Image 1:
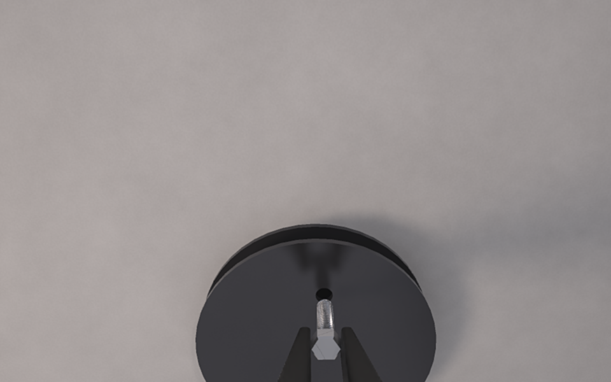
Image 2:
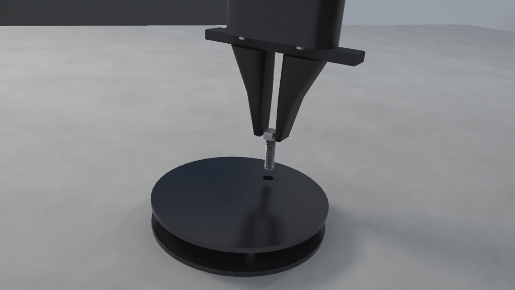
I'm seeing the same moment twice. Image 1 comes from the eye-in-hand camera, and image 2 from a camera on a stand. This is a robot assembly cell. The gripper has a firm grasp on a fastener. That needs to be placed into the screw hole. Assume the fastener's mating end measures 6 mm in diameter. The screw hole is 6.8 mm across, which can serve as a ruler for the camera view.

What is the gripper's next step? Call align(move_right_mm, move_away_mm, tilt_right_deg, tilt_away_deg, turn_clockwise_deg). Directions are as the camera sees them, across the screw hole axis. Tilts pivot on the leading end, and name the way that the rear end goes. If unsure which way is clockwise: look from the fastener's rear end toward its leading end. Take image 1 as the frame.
align(0.0, -0.1, 1, 0, 0)
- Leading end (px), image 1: [324, 305]
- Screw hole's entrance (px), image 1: [324, 295]
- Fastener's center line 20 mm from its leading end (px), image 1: [325, 340]
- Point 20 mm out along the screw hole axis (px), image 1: [326, 327]
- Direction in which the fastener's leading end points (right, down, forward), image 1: [0.03, -0.34, 0.94]
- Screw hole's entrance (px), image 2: [268, 178]
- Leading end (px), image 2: [269, 168]
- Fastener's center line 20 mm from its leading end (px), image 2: [271, 137]
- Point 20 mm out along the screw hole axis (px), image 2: [270, 148]
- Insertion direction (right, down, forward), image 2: [-0.08, 0.92, 0.39]
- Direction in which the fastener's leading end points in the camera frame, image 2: [-0.05, 0.92, 0.38]
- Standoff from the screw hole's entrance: 6.8 mm
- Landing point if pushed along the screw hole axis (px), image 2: [268, 178]
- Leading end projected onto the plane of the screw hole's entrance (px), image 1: [324, 295]
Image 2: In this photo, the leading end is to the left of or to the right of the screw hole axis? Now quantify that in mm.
0.0 mm
